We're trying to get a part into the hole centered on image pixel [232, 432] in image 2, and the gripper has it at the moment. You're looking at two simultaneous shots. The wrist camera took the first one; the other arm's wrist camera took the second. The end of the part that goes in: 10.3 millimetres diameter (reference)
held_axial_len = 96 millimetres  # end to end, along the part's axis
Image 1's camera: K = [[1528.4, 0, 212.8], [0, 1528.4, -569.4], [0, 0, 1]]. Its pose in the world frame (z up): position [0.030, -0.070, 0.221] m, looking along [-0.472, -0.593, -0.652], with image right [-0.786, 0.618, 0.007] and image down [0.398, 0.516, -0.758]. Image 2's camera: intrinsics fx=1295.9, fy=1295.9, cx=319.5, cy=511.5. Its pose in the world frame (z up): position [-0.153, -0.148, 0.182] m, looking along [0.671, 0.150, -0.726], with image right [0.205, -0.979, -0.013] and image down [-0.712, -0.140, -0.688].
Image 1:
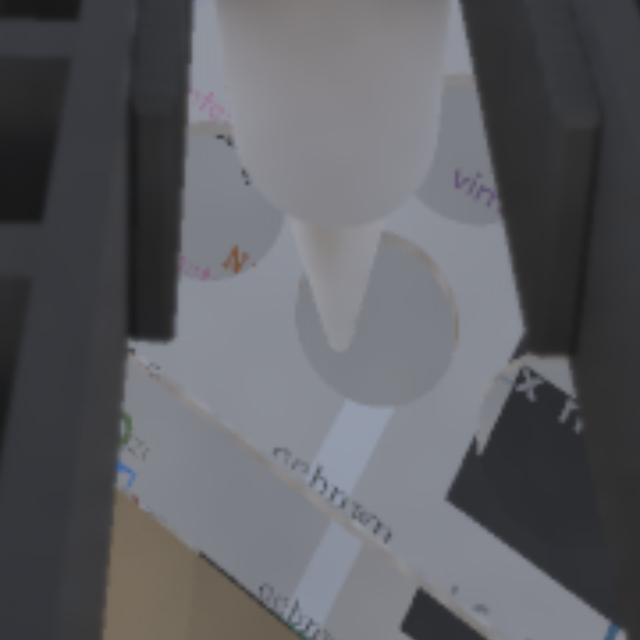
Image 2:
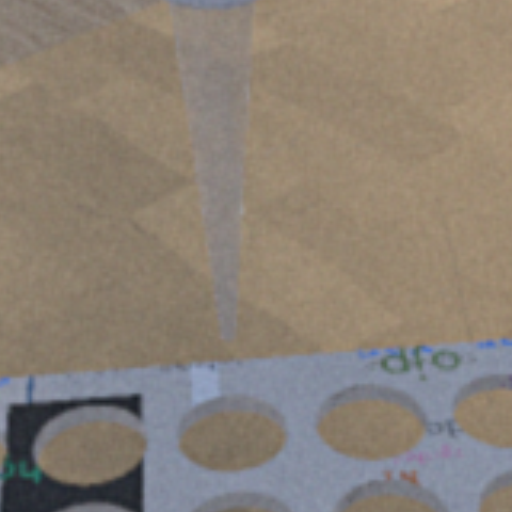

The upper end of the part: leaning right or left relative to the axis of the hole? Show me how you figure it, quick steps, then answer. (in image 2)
Bottom at [228, 336]
30 mm back along its center line: [219, 141]
If it were straight, that would be at [213, 151]
The difference has a component of 6.7 px right
At about 7.83 px/mm, that's 6.7 / 7.83 = 0.9 mm
Its upper end leans asin(0.9 / 30) = 2° that way, so its bottom points left
So: Right
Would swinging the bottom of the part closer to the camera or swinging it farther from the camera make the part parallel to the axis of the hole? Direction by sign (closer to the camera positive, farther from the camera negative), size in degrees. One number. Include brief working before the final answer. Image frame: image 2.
Bottom at [228, 336]
30 mm back along its center line: [219, 141]
If it were straight, that would be at [213, 151]
The difference has a component of 10.5 px farther from the camera
At about 4.14 px/mm, that's 10.5 / 4.14 = 2.5 mm
Its upper end leans asin(2.5 / 30) = 5° that way, so its bottom points closer to the camera
So: -5
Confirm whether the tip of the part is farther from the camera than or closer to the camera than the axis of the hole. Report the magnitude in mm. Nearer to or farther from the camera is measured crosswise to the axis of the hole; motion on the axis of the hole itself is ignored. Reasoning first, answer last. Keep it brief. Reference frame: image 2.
Image 2: bottom at [228, 336], hole at [232, 432]
Image 1: bottom at [339, 339], hole at [376, 315]
Let g be the gap along the axis, d the offset away from image 2's camera, and s the offset to the right in image 2
s ≈ 0.6 mm
In image 2 it looks 13.7 mm out along the axis: 0.73 g + 0.68 d = 13.7
In image 1 it looks -2.8 mm out along the axis: 0.34 g - 0.9 d + 0.28 s = -2.8
Solving: g = 11.6 mm, d = 7.7 mm
So: 7.7 mm farther
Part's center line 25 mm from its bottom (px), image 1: [337, 244]
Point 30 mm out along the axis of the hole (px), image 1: [402, 185]
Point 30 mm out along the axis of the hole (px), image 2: [217, 262]
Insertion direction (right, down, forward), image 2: [0.01, 0.69, 0.73]
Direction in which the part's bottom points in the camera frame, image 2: [-0.01, 0.75, 0.66]
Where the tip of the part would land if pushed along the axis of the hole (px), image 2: [233, 397]
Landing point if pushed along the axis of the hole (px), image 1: [332, 382]
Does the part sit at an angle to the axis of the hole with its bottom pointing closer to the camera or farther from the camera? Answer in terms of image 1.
Farther
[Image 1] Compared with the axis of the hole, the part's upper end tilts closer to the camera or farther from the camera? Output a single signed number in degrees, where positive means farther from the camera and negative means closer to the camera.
-4
